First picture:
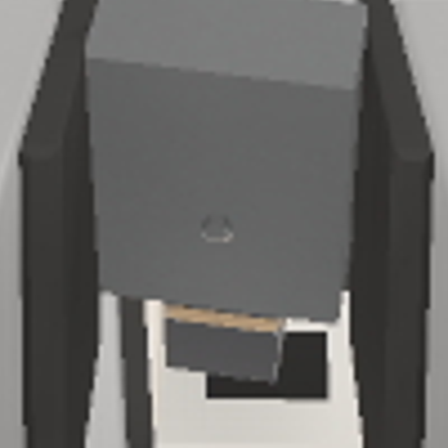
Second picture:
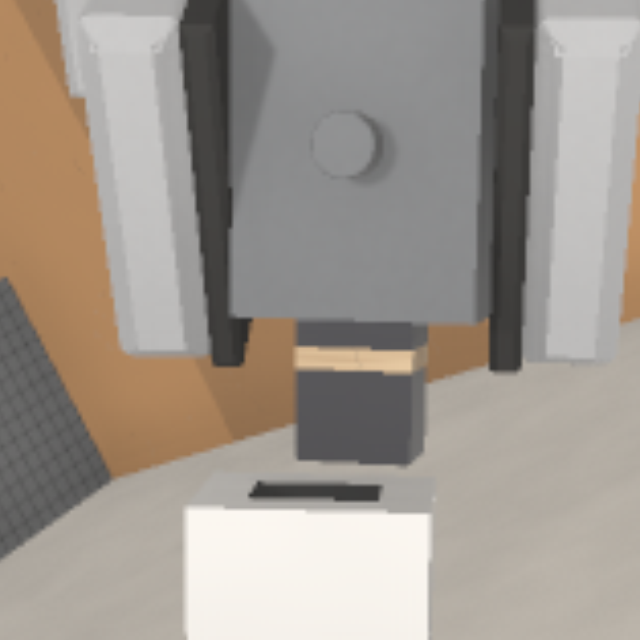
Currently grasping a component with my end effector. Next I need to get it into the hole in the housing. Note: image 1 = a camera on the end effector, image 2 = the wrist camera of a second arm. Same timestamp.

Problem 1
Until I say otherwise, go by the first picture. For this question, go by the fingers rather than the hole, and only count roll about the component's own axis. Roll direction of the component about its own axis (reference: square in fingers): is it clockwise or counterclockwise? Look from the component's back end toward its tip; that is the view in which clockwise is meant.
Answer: Clockwise
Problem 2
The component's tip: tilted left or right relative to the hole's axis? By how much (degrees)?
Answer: 0.1° right
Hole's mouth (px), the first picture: (267,364)
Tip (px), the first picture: (226,347)
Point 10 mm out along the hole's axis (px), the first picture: (270,272)
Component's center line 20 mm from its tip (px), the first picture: (226,150)
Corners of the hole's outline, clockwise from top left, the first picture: (207,330), (326,330), (329,399), (206,399)
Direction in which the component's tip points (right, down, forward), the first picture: [-0.01, 0.75, 0.67]
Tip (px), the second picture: (360,457)
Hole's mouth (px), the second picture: (316,491)
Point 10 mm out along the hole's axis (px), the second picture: (316,331)
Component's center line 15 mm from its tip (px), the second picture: (363,212)
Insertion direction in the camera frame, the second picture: [-0.01, 0.97, 0.26]
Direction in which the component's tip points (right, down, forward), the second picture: [-0.01, 0.97, 0.25]
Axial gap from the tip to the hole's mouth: 2.2 mm
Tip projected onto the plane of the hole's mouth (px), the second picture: (360,492)
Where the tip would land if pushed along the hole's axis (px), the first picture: (226,366)
